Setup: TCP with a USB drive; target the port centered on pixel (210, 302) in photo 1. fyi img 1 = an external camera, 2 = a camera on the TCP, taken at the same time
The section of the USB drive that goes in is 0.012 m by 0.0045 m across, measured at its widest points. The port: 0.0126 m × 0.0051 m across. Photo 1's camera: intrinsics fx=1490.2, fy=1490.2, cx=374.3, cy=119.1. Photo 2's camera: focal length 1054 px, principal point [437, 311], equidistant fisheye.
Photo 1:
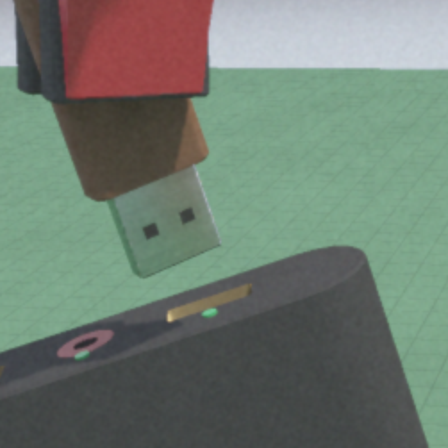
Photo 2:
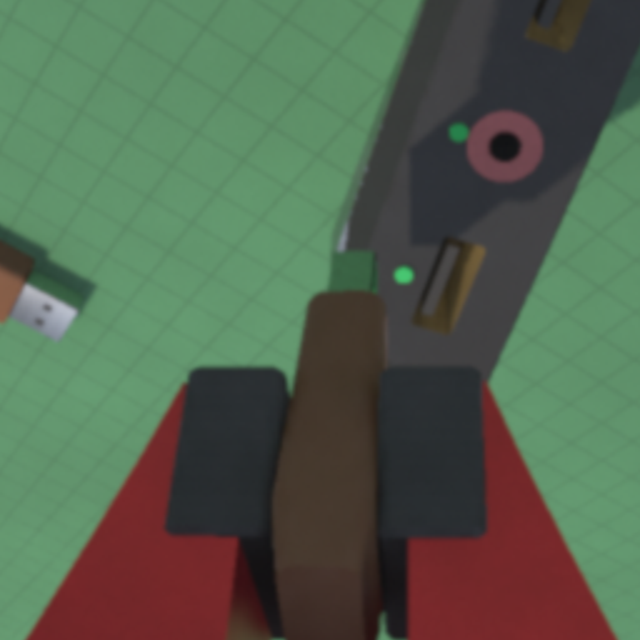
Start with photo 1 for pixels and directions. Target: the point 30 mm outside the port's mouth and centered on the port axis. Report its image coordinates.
[141, 108]

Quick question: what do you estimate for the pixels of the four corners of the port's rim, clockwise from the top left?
[168, 310], [251, 282], [252, 294], [167, 322]

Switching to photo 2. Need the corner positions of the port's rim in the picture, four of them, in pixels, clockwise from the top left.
[445, 235], [487, 248], [450, 336], [409, 324]

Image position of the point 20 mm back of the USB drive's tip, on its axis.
[344, 413]

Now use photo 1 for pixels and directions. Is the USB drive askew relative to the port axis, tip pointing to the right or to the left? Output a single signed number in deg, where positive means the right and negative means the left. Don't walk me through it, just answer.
0

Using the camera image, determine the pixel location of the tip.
[178, 259]

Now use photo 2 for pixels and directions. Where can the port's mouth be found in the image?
[447, 286]

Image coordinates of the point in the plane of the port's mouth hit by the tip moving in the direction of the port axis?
[361, 253]

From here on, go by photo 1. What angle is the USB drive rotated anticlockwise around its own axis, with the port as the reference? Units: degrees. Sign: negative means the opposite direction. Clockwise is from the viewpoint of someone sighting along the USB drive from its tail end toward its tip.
19

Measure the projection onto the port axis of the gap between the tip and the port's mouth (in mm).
11 mm

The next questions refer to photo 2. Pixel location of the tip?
[356, 300]

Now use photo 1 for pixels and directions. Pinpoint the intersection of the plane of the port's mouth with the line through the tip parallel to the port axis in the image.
[203, 329]

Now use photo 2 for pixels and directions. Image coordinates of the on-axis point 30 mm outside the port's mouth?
[453, 447]

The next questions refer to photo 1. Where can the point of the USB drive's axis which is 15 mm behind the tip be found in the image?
[141, 156]

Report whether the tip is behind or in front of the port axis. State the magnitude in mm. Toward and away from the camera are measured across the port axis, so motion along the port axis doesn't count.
in front, 11 mm

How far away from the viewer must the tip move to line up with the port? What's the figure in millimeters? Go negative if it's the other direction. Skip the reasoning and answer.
11

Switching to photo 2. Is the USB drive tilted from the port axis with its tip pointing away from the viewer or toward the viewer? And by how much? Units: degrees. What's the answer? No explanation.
0°

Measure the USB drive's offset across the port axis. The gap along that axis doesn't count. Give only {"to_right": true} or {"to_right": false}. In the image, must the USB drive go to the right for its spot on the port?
{"to_right": true}
